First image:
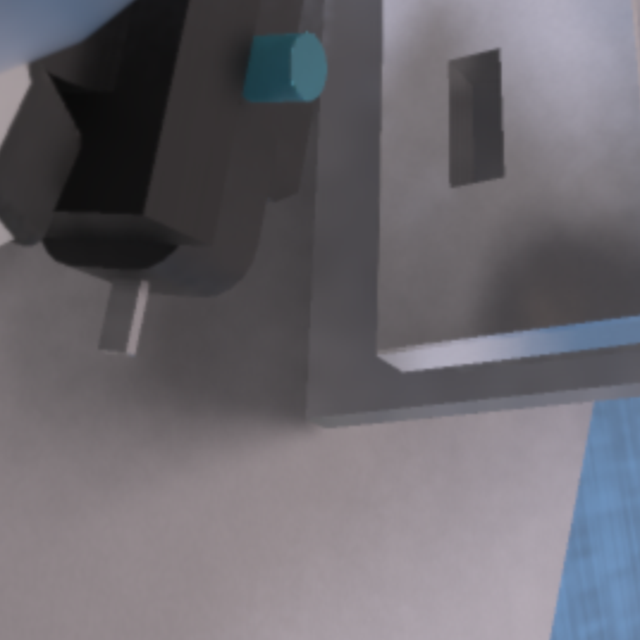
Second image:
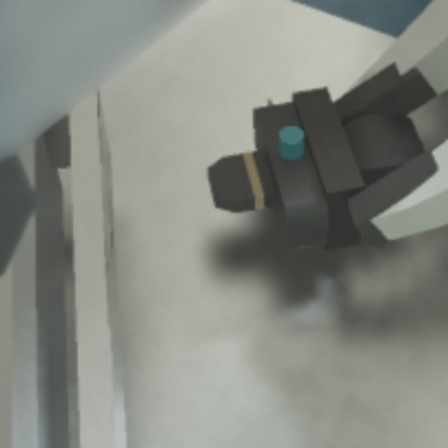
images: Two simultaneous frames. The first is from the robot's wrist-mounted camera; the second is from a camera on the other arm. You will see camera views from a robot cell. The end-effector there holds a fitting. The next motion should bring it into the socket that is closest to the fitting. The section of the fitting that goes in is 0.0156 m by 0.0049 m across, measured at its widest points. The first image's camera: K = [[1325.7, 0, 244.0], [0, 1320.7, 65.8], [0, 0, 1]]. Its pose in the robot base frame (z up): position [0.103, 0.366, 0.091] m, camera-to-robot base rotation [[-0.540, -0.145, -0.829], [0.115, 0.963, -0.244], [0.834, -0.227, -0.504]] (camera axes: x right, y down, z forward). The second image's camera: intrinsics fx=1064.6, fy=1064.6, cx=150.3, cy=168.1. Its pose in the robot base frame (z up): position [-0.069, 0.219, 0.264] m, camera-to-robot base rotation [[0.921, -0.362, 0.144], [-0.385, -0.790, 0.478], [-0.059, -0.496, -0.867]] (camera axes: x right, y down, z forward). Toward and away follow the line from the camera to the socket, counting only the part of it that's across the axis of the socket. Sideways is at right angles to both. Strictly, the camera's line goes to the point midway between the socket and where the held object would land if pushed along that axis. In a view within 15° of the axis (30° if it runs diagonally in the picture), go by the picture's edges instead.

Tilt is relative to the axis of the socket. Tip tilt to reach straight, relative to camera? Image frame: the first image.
4° toward the camera.

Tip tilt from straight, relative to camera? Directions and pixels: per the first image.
4° away from the camera.

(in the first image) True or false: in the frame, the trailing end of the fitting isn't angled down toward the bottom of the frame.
False

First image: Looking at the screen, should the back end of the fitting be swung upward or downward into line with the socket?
upward

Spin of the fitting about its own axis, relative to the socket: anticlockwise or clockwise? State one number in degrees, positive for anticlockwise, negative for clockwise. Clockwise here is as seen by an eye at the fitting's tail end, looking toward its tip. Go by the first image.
-12

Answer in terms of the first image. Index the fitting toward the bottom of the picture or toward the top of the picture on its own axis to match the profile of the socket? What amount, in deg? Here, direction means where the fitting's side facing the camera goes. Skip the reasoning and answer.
Up, 12°

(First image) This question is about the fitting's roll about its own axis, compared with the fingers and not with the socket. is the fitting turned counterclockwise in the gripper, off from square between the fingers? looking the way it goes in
yes

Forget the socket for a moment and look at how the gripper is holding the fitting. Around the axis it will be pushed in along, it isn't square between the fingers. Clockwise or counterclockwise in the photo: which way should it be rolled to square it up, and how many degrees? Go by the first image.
clockwise, 11 degrees
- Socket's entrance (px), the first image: [475, 116]
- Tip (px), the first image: [293, 143]
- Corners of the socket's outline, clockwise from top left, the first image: [448, 60], [500, 47], [504, 177], [449, 188]
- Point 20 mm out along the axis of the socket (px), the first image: [398, 40]
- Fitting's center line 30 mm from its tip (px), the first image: [117, 36]
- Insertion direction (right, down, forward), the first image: [0.55, 0.45, 0.70]
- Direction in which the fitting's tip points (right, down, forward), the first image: [0.55, 0.36, 0.75]
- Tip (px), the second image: [210, 187]
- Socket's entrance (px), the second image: [111, 225]
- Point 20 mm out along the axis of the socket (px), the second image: [192, 218]
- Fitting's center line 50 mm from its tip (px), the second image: [400, 154]
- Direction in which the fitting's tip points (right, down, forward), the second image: [-0.98, 0.17, -0.03]
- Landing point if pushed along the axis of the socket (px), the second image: [112, 196]
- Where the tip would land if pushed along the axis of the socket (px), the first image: [405, 230]

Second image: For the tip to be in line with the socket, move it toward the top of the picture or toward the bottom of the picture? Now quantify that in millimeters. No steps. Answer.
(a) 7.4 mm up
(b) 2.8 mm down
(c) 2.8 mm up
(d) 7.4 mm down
d

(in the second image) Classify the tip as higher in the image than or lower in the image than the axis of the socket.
Higher
